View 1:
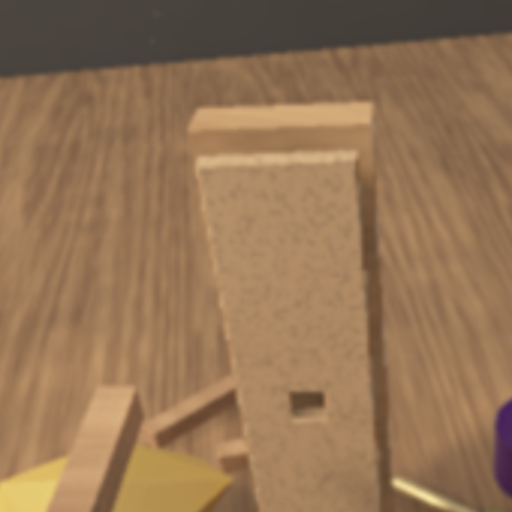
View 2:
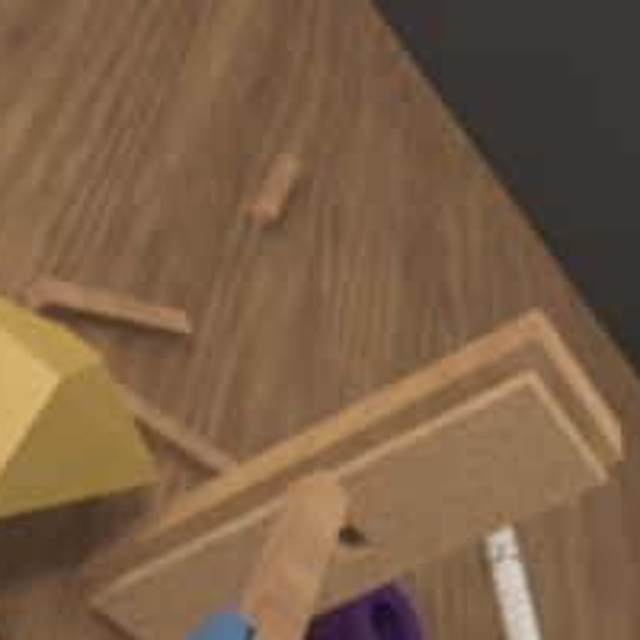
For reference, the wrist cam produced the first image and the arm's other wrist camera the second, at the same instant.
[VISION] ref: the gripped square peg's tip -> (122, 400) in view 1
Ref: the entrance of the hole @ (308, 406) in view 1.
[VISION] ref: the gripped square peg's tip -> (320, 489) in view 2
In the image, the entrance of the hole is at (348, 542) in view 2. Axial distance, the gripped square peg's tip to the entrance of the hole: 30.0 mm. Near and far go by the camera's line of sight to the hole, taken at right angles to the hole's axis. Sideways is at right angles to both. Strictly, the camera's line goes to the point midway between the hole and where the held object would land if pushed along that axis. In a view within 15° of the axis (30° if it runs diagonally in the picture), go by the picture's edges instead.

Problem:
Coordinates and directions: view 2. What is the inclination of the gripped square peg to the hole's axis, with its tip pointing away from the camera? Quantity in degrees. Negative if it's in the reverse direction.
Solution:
-1
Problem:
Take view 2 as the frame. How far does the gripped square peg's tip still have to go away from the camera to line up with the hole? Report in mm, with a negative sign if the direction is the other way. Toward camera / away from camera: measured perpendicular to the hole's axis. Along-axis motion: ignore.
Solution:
+39.9
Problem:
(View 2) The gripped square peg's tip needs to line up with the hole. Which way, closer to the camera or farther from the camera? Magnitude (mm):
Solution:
39.9 mm farther
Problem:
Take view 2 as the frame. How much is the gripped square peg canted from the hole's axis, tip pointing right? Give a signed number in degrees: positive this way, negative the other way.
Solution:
+2
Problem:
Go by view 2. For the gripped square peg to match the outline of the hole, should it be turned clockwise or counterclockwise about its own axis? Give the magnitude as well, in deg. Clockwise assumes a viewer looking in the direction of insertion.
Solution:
0°
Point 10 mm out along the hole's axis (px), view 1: (305, 433)
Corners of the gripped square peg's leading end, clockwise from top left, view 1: (101, 387), (134, 386), (142, 412), (109, 413)
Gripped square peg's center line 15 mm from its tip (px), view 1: (102, 453)
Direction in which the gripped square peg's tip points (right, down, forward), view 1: [0.00, -0.65, 0.76]
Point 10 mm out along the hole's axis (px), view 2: (340, 572)
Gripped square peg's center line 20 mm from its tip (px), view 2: (291, 566)
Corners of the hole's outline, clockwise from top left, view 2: (323, 538), (350, 524), (373, 546), (345, 559)
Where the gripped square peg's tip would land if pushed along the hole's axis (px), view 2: (350, 396)
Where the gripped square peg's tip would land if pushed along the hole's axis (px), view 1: (153, 316)
